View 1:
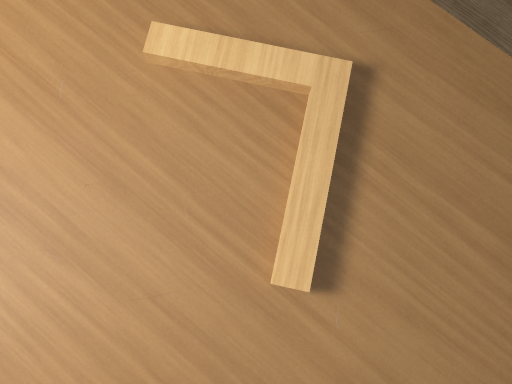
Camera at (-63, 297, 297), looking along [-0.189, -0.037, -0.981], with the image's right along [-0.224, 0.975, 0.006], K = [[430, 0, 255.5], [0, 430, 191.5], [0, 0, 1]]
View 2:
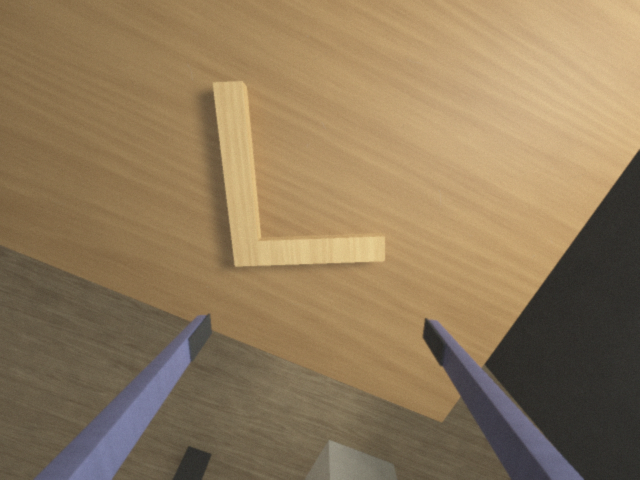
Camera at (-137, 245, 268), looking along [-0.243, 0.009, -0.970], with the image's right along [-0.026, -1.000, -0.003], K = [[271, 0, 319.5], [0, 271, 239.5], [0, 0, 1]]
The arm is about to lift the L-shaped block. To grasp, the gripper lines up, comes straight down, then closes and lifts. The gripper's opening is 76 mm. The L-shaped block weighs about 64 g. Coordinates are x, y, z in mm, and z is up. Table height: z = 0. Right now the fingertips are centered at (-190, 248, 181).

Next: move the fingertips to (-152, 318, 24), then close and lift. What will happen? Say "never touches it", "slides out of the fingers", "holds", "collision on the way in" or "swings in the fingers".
never touches it

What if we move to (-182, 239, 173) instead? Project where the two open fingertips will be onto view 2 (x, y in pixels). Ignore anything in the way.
(241, 289) and (441, 294)

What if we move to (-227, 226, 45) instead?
(302, 275) and (388, 277)

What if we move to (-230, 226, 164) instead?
(284, 379) and (450, 382)

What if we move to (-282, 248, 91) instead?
(272, 366) and (372, 368)

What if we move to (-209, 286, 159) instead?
(152, 334) and (319, 337)

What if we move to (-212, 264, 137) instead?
(218, 315) and (359, 318)

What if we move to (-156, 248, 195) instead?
(177, 239) and (449, 245)
